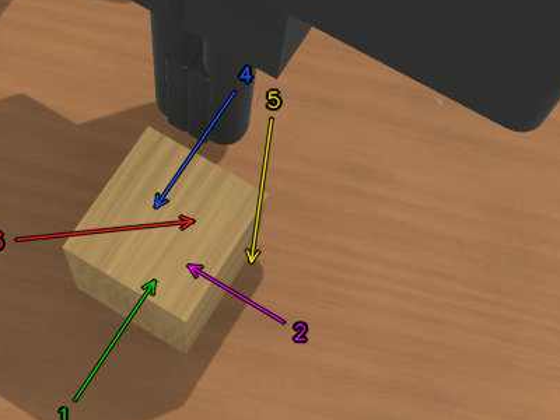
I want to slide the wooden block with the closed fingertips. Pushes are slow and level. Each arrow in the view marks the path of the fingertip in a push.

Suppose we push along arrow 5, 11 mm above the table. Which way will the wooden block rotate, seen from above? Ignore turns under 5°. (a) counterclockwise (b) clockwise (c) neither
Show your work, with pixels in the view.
The push goes from [271, 118] to [251, 262].
In the view, it goes mostly down.
The center of mass is at [167, 243]. Projected to the push's height, it's at [168, 250].
The push's line passes right of the center of mass.
Pushing down, right of the center of mass, turns it clockwise.
Answer: b
